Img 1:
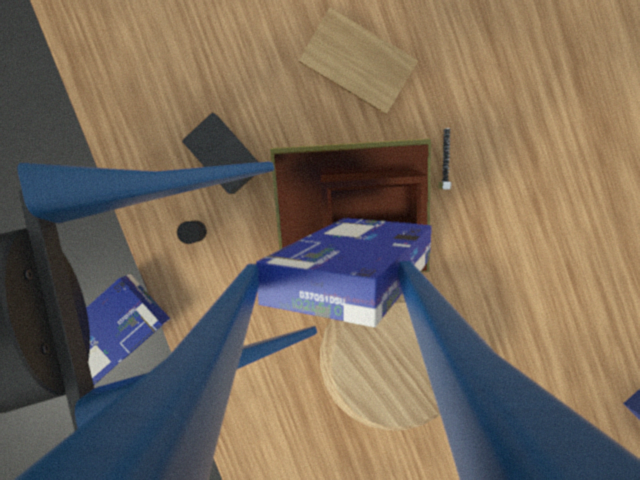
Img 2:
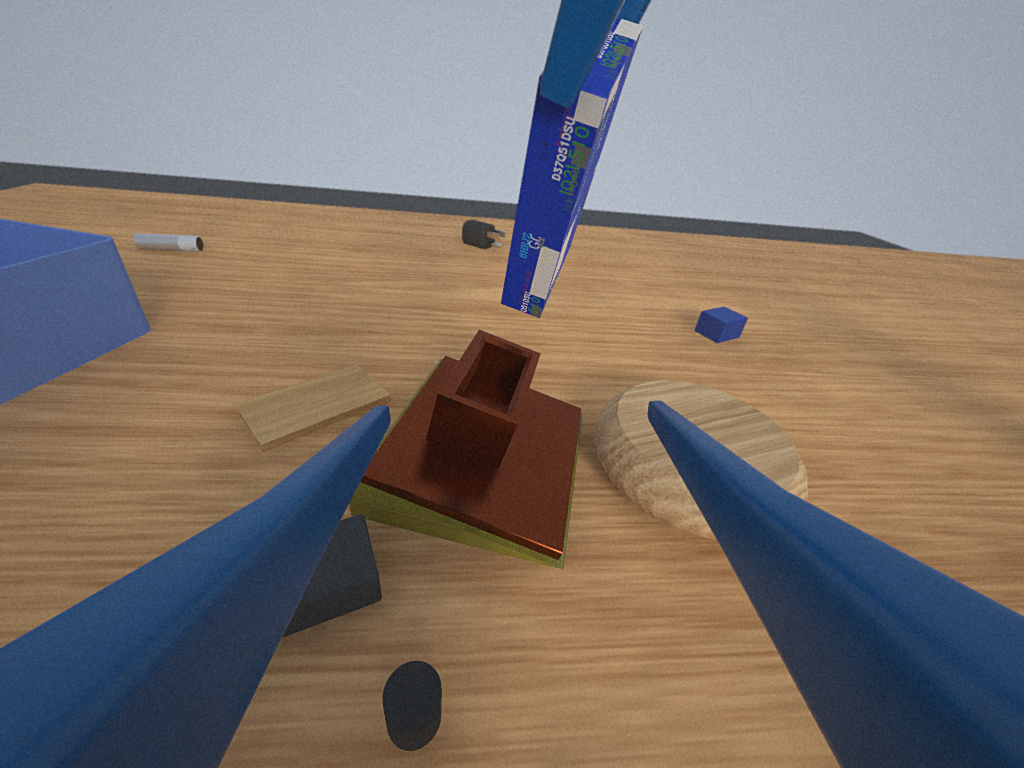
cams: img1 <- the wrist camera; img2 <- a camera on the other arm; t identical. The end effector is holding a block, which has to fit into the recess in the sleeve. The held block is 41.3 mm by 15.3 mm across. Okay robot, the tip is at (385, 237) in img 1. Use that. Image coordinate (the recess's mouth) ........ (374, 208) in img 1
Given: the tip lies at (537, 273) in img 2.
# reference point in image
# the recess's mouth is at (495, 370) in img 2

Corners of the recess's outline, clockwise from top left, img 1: (330, 191), (417, 186), (417, 225), (333, 230)
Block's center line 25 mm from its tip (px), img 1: (367, 251)
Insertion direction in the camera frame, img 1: [0.02, -0.29, 0.96]
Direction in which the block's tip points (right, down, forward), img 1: [0.44, -0.23, 0.87]
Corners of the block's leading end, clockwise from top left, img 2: (535, 234), (570, 246), (539, 318), (500, 304)
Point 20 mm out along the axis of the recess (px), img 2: (508, 334)
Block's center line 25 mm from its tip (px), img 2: (551, 221)
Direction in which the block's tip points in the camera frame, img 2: [-0.13, 0.49, 0.86]
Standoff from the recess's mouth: 49.5 mm
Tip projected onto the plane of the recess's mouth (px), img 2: (501, 373)
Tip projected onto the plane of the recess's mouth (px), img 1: (374, 213)
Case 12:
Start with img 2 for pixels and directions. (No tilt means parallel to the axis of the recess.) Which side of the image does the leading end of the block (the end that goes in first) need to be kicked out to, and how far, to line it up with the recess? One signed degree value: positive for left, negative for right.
4°
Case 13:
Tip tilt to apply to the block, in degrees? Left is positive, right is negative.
+4°
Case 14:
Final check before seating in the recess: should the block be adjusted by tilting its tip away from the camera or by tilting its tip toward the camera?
It should be adjusted by tilting its tip 25° toward the camera.
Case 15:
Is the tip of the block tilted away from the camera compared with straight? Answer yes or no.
yes
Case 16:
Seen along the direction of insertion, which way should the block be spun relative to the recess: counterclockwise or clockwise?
It should be spun counterclockwise.
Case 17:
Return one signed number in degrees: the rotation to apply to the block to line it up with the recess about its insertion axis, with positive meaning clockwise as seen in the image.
-2
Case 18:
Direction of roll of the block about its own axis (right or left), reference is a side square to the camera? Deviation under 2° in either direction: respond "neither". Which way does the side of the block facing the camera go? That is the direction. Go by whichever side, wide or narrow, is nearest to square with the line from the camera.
Left
